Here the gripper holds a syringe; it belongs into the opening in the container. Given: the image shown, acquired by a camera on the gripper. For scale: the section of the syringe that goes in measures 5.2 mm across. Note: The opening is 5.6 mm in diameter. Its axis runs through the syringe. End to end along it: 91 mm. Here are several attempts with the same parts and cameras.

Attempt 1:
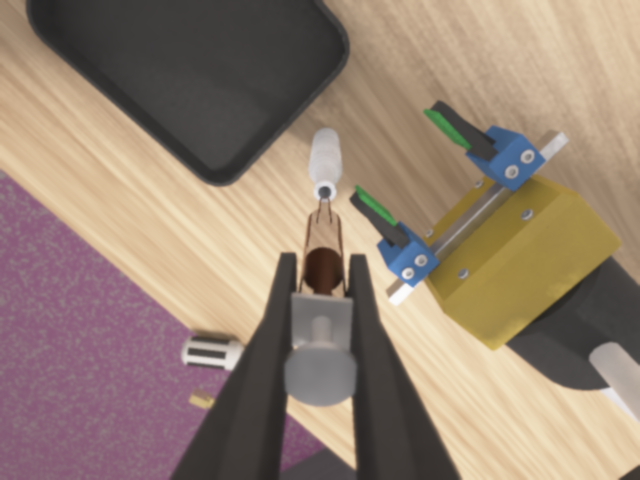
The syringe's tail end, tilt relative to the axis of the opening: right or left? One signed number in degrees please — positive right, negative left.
0.0

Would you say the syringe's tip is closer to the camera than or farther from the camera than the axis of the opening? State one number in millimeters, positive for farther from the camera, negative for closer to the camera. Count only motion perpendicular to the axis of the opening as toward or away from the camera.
0.0
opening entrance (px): (324, 192)
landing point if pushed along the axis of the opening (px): (324, 192)
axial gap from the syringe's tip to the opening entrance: 10.3 mm

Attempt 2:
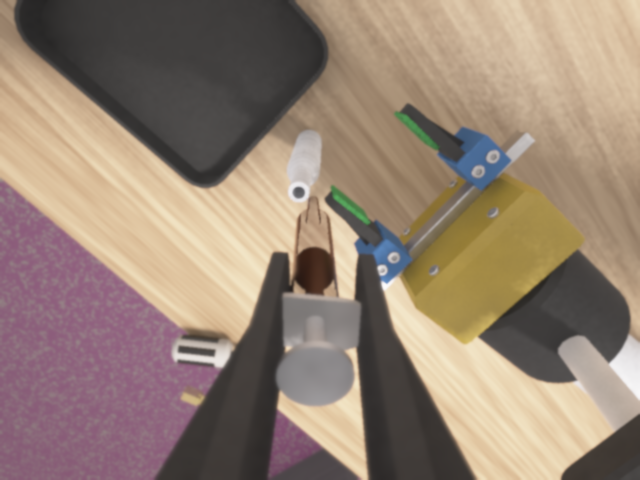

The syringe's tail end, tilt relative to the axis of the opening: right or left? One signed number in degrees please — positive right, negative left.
2.2

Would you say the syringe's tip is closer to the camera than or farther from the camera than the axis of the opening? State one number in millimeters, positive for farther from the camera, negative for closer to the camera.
-3.2
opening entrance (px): (298, 192)
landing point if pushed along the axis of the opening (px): (314, 187)
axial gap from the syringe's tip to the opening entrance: 16.3 mm

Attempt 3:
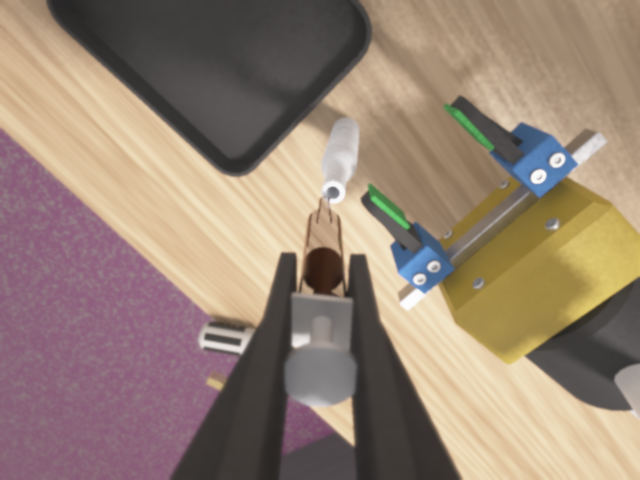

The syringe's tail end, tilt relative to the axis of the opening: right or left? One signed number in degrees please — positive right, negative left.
4.3

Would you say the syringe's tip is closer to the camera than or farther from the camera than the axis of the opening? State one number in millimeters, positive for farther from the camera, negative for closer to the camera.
2.7
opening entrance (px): (332, 192)
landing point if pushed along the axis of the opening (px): (325, 197)
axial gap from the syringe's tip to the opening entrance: 3.2 mm

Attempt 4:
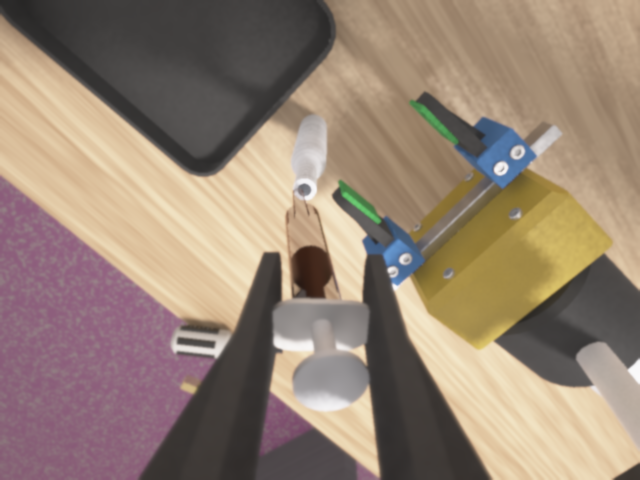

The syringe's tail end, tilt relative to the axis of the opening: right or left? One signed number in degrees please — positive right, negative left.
7.4
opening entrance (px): (304, 189)
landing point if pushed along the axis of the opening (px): (298, 189)
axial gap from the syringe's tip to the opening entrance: 4.3 mm

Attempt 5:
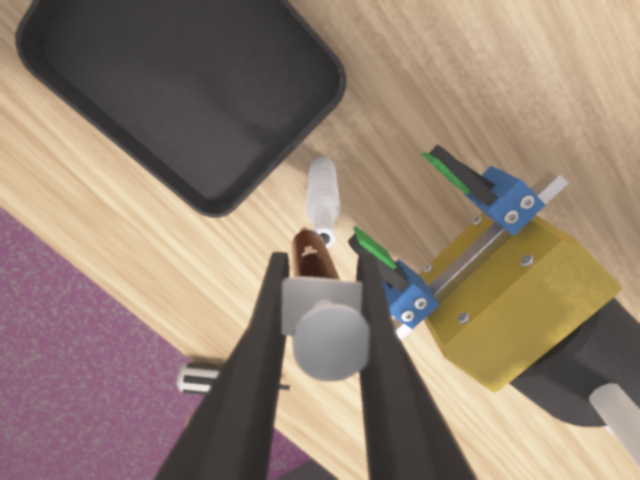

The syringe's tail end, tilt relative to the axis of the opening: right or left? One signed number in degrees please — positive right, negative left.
4.8

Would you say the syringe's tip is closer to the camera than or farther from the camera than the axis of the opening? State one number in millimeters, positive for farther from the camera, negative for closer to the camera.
-3.4
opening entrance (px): (323, 238)
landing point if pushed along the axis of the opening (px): (304, 230)
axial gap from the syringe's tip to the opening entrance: 2.1 mm

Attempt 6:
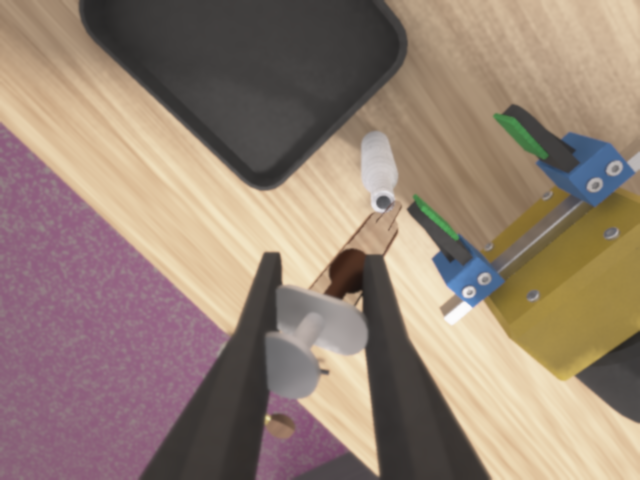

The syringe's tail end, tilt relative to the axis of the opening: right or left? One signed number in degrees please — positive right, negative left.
-16.7

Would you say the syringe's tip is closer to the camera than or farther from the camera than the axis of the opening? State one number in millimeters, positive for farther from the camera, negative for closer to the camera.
1.7
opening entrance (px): (383, 202)
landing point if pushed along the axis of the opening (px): (396, 204)
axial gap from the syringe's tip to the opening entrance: 1.4 mm
